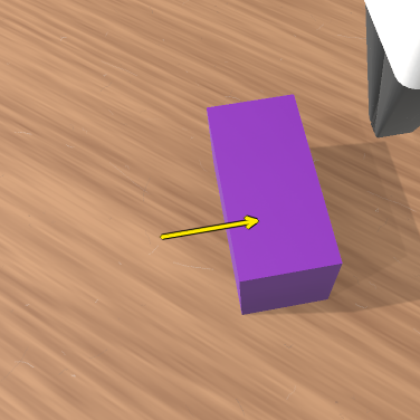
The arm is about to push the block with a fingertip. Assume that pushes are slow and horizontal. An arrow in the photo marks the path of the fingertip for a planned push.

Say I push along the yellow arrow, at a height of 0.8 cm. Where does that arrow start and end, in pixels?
From [162, 236] to [255, 220]

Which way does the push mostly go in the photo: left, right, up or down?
right

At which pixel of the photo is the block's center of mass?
[267, 204]

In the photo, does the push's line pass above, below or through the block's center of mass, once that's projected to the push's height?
Through it

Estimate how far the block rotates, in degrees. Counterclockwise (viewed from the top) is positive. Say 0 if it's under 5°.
0
